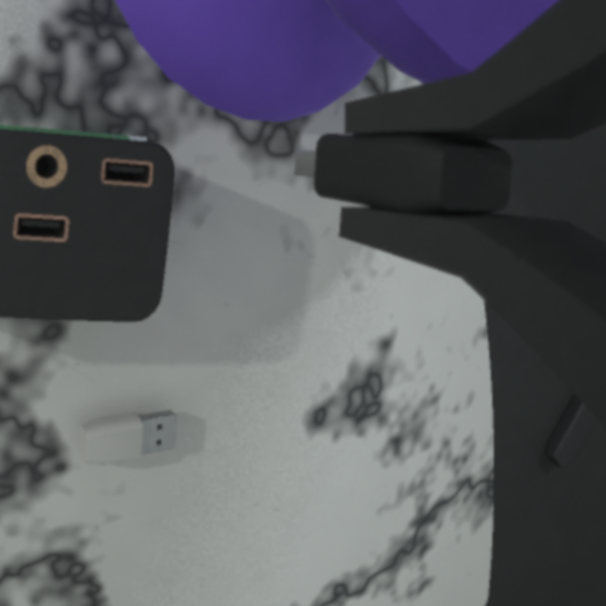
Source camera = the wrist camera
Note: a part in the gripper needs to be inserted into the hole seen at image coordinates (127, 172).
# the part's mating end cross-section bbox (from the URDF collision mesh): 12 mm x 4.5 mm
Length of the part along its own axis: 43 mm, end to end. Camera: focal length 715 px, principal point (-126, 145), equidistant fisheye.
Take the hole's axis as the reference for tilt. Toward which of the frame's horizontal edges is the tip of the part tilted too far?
Toward the top edge

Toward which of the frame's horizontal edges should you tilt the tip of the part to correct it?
Toward the bottom edge

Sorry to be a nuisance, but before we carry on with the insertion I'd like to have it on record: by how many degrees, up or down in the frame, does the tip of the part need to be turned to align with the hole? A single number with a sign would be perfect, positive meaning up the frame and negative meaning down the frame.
-1.8°

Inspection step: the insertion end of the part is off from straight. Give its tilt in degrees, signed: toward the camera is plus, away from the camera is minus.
-5.1°

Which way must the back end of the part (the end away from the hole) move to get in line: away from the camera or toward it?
Away from the camera

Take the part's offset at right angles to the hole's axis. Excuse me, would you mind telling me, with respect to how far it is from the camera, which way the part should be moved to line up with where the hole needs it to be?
Nearer the camera

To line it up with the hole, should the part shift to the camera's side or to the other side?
the camera's side

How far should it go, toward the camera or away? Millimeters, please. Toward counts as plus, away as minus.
+16.6 mm

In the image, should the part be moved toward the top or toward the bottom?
Bottom

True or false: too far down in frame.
False
